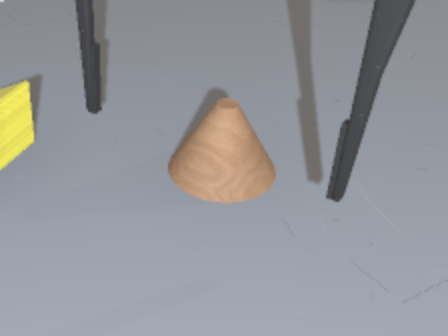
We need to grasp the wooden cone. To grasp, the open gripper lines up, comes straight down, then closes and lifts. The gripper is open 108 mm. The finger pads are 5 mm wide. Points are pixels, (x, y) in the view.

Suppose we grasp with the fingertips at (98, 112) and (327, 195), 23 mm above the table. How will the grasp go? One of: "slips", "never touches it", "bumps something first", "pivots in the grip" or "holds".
never touches it
